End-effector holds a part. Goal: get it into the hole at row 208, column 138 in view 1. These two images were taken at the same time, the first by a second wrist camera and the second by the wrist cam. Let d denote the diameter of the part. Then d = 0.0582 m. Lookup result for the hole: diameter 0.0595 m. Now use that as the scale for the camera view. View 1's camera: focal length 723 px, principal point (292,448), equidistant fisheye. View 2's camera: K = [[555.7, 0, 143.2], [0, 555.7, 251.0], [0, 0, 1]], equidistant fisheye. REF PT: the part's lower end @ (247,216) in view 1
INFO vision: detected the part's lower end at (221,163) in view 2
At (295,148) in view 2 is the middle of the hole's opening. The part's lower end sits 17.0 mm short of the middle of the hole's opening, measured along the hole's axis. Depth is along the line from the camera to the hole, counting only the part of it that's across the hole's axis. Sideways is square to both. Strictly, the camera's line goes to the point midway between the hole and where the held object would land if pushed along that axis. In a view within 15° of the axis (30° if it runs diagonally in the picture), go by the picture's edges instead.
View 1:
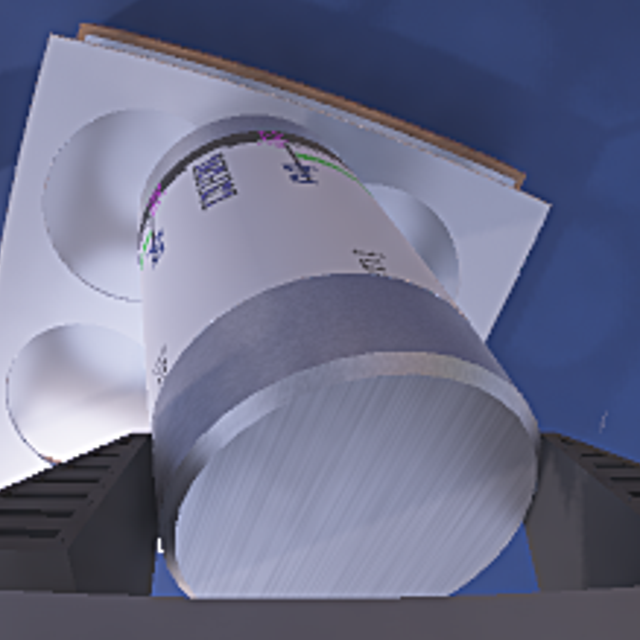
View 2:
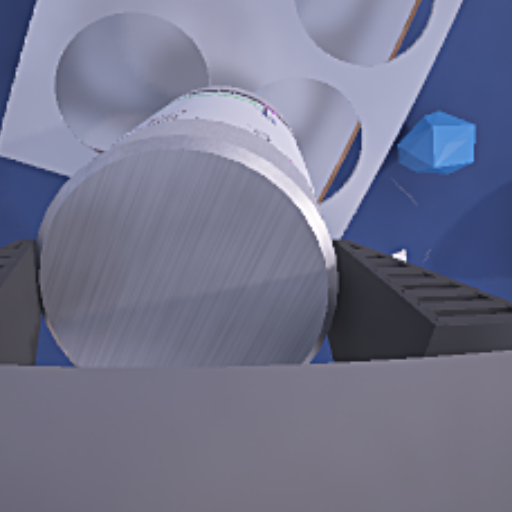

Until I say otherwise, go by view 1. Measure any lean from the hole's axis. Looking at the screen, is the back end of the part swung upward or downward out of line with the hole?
downward

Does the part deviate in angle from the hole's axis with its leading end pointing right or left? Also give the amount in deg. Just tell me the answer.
11.4° left

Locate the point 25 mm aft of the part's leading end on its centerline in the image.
(262,256)

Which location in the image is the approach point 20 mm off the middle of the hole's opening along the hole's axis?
(124,224)

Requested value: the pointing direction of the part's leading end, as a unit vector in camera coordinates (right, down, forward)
[-0.20, -0.65, 0.73]

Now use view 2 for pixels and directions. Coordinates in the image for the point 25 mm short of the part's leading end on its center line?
(216,179)

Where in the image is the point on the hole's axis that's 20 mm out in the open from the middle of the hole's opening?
(308,167)

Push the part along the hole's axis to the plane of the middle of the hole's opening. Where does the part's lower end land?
(215,147)

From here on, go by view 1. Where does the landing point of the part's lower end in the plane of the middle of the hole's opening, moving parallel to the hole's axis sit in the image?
(250,203)

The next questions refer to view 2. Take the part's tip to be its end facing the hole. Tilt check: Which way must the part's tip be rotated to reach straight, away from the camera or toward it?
The tip must be rotated 14.3° toward the camera.
